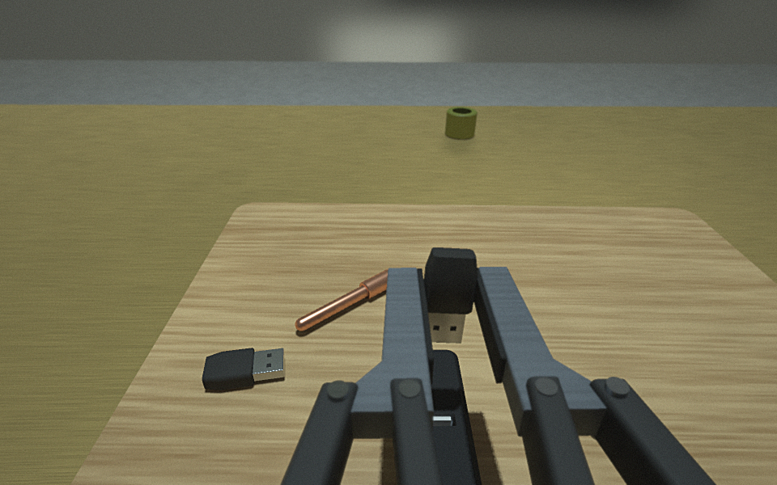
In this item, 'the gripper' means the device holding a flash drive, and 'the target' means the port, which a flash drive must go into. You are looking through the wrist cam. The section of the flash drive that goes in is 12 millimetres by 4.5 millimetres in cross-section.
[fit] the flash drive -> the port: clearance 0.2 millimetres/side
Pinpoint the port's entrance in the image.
(437, 419)

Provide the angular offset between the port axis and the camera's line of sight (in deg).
34.9

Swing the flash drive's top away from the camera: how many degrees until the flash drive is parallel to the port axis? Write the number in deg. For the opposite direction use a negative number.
-9.8

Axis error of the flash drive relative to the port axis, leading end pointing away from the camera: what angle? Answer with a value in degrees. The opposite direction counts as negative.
-9.8

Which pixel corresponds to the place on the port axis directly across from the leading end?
(444, 360)

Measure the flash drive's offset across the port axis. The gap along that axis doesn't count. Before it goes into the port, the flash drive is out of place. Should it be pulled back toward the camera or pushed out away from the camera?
Pulled back

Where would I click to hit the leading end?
(441, 338)

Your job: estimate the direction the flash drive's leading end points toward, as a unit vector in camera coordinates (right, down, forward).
[-0.06, 0.91, 0.40]

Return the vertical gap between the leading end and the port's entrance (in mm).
30

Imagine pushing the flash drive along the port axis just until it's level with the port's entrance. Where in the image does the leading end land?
(435, 397)

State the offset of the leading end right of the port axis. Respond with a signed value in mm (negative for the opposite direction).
-2

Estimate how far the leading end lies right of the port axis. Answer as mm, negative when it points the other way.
-2

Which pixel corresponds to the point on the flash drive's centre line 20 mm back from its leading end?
(449, 284)

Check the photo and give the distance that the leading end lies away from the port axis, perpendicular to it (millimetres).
9
